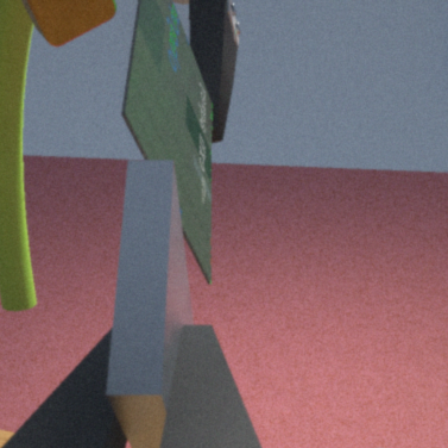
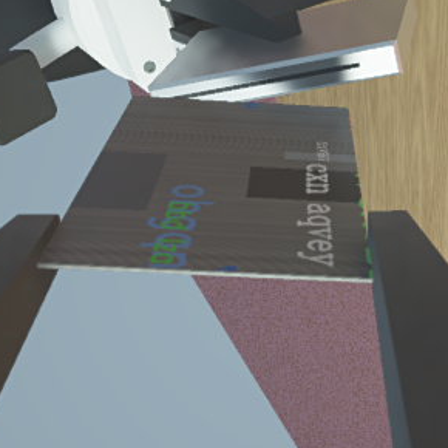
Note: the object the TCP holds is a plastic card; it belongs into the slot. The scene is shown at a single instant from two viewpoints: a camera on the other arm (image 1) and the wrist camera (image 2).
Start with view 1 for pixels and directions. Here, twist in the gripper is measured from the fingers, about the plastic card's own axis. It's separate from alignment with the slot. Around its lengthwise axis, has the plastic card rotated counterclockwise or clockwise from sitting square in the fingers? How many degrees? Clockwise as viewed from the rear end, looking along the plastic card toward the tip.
3.8 degrees clockwise
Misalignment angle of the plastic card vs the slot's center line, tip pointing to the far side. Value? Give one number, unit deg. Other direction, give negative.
-11.2
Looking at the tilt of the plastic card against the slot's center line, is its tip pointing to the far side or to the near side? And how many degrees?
11.2 degrees to the near side
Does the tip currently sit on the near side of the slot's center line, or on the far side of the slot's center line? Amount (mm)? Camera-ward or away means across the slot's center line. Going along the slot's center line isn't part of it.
3.0 mm to the near side
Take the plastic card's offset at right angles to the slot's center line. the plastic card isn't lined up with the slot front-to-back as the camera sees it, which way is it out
forward, toward the camera
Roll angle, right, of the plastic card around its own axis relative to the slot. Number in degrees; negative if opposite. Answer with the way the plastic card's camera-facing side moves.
-17.4
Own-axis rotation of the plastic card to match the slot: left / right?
right
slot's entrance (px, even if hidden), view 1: (165, 248)
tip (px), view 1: (172, 211)
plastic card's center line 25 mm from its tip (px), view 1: (175, 147)
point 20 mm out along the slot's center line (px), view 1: (169, 182)
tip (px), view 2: (241, 103)
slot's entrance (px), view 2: (258, 83)
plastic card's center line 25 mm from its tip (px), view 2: (234, 138)
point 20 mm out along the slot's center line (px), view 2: (239, 113)
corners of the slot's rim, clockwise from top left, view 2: (165, 97), (356, 62), (357, 67), (167, 102)
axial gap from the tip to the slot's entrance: 8.8 mm
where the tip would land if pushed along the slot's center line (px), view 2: (249, 90)
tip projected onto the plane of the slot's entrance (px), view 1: (170, 241)
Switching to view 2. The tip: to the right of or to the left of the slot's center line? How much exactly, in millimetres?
2.4 mm left
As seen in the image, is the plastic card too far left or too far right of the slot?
Too far left
